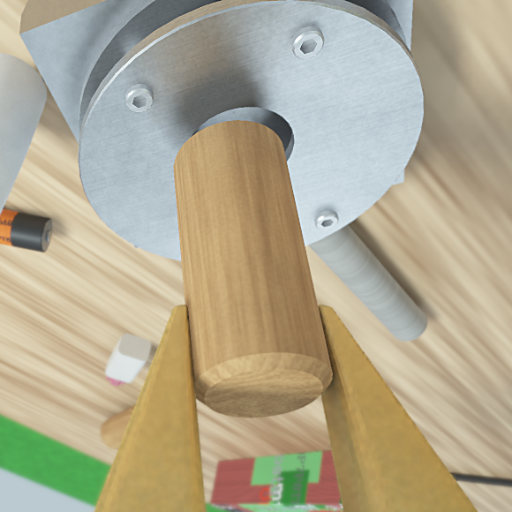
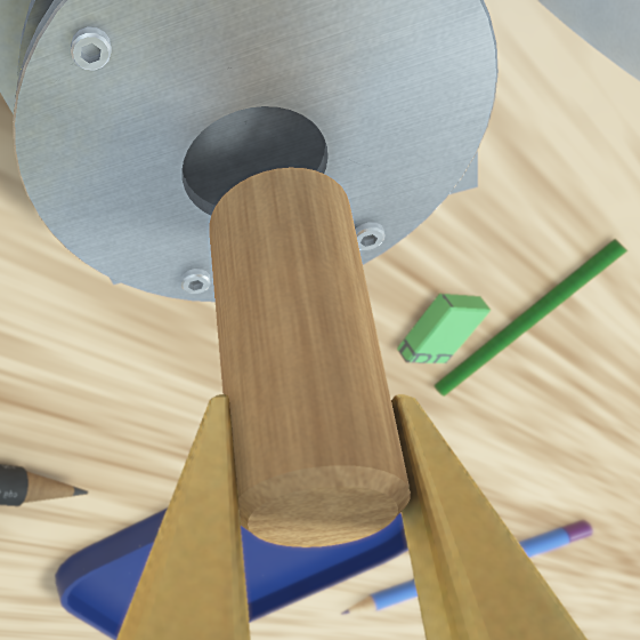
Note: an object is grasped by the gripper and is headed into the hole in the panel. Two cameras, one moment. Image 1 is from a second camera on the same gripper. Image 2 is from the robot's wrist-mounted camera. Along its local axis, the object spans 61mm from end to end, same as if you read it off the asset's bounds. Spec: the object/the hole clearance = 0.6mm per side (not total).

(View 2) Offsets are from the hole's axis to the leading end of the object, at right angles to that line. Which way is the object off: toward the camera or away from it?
Away from the camera, 5.5 mm.
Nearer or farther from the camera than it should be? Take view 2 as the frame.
farther
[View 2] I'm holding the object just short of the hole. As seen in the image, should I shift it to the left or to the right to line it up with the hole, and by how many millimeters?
To the left, 3.0 mm
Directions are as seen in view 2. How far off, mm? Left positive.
-3.0 mm
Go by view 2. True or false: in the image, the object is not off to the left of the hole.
True
